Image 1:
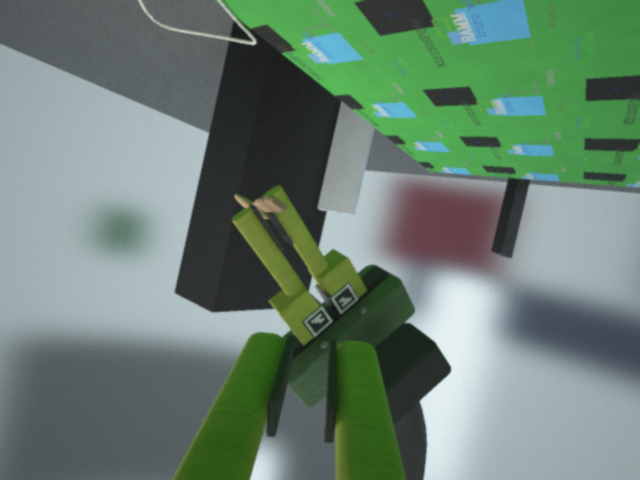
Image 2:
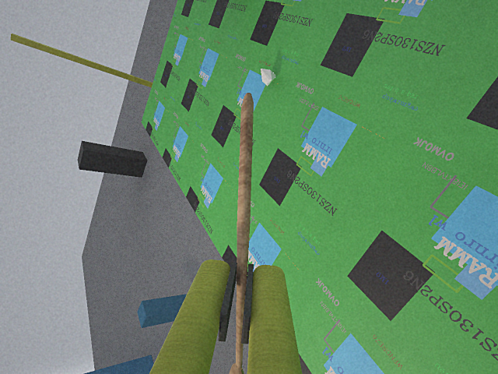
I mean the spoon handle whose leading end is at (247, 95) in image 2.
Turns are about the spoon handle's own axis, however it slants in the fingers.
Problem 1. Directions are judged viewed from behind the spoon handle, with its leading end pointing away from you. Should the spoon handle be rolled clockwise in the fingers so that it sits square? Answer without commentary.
No
